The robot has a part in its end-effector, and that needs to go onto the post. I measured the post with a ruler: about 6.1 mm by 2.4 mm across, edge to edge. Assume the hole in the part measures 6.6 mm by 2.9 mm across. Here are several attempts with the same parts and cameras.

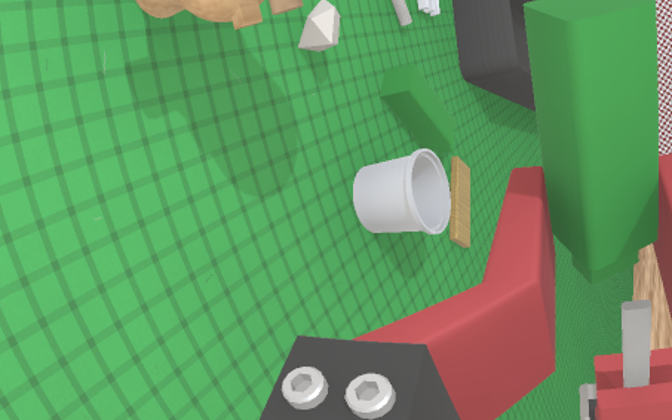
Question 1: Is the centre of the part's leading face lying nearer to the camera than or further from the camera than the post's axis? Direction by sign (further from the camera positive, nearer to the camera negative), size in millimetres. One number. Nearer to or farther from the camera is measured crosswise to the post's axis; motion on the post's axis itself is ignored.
5.7
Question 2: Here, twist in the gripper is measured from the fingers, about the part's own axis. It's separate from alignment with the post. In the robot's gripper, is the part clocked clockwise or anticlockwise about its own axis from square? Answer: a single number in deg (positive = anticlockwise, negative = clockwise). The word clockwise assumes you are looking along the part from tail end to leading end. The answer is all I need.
29
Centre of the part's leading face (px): (605, 264)
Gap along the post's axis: 6.5 mm

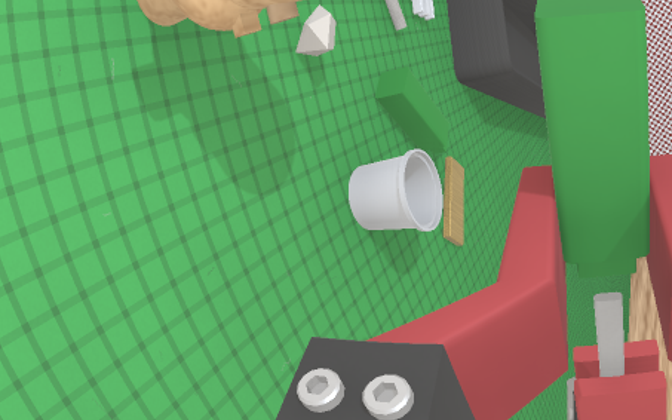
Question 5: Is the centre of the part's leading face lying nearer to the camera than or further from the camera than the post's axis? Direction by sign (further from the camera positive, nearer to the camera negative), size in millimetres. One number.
0.0
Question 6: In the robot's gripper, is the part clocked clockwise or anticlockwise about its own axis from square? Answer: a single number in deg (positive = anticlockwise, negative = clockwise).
0
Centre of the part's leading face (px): (605, 264)
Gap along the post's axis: 9.7 mm

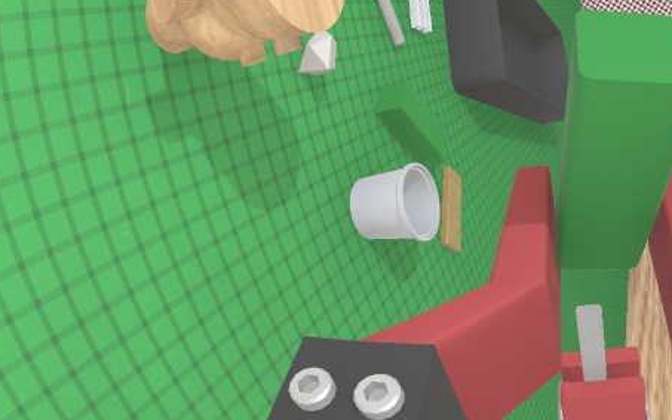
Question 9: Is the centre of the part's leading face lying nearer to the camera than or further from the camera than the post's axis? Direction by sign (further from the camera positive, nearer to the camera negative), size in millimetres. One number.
-1.8
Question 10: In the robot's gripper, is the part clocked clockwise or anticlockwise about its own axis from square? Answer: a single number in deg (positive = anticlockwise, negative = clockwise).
-1
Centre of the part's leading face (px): (591, 254)
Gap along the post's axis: 18.7 mm

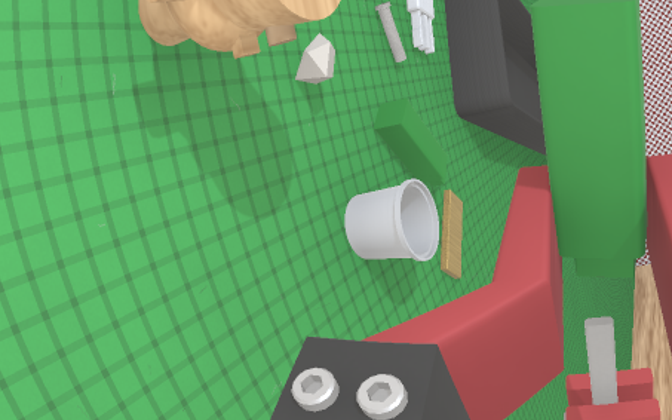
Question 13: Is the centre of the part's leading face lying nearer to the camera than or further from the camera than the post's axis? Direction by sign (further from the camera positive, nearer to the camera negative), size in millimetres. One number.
2.3
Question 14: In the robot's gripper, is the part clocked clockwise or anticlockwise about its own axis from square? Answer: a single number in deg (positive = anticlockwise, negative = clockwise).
-10
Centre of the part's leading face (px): (607, 266)
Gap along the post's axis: 13.2 mm

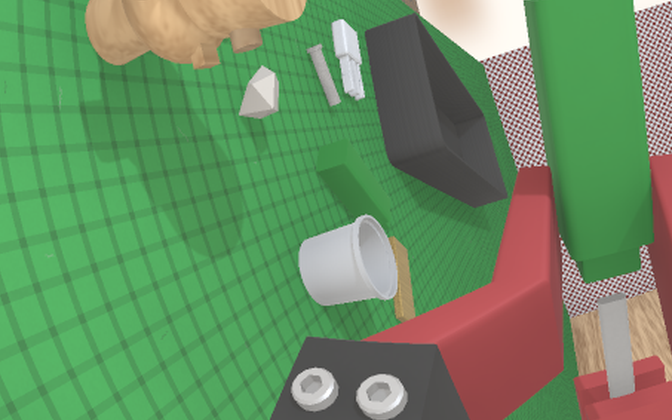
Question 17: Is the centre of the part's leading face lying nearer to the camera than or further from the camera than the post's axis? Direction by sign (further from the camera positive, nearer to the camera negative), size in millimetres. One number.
-0.1
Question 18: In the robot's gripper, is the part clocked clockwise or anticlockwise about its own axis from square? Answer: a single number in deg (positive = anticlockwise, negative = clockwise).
13
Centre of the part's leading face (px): (608, 268)
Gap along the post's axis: 7.7 mm

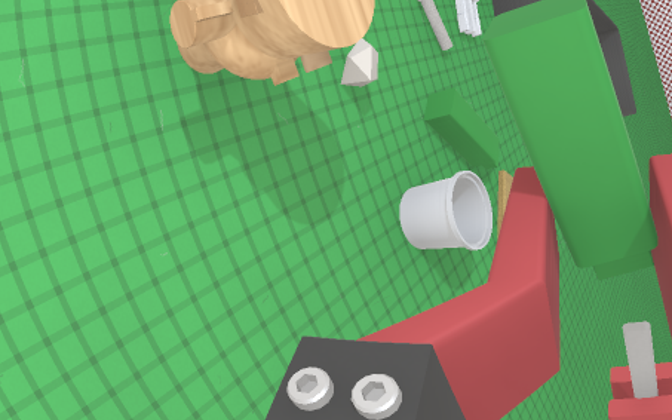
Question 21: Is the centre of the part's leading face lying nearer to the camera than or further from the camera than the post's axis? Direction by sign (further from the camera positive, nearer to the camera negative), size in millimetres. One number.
2.4
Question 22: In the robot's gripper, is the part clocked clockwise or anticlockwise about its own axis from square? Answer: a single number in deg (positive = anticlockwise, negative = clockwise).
0
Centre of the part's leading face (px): (624, 261)
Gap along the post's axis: 18.0 mm

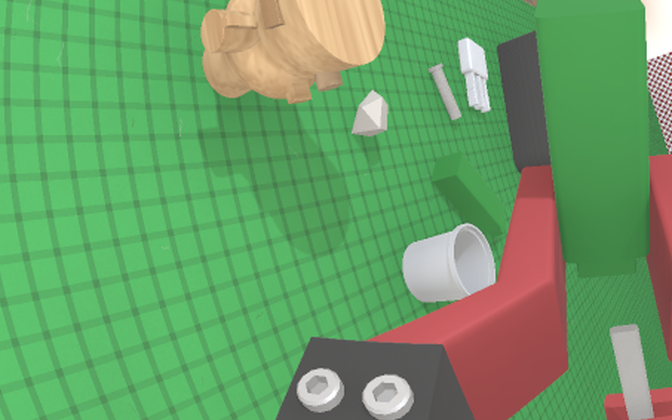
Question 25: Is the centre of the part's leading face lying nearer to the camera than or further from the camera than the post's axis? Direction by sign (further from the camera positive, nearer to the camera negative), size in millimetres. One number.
0.8
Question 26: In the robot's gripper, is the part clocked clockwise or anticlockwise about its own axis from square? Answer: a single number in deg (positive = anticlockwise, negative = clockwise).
-1
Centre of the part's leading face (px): (606, 264)
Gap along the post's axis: 16.5 mm
